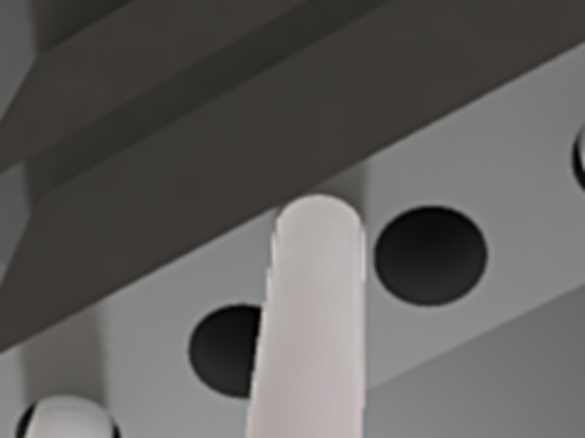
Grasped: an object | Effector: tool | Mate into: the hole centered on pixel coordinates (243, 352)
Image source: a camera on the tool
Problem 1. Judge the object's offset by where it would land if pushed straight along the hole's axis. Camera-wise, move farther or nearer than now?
Farther
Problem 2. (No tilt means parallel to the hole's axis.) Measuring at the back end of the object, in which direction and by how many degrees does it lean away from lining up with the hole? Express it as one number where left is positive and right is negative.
+1.8°
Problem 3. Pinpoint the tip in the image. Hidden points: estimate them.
(319, 233)
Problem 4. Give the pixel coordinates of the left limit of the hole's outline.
(187, 349)
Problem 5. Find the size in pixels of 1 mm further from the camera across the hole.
6.2
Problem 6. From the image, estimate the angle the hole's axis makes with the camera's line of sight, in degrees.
31.0
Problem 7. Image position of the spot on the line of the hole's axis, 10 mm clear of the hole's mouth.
(239, 391)
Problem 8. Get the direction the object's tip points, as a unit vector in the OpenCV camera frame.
[0.05, -0.41, 0.91]
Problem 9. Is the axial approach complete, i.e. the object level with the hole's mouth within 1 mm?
yes
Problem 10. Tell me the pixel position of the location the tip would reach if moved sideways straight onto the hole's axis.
(243, 353)
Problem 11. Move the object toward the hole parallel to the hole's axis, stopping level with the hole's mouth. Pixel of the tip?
(319, 232)
